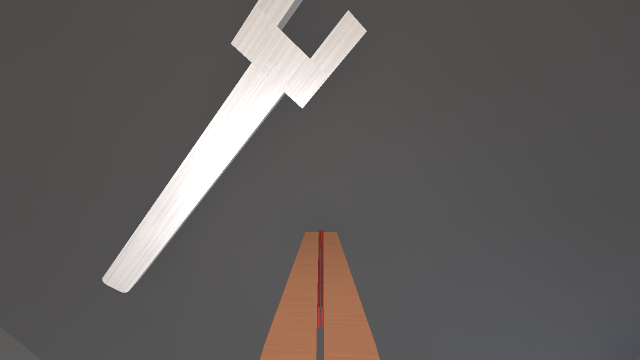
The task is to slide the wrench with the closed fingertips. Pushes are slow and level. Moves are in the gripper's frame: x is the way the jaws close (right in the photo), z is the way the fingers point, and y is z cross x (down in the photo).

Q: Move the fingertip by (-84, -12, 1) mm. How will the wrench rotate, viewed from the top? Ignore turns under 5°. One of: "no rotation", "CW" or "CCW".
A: CW

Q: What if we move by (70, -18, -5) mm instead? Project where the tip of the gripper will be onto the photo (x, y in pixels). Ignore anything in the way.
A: (499, 214)
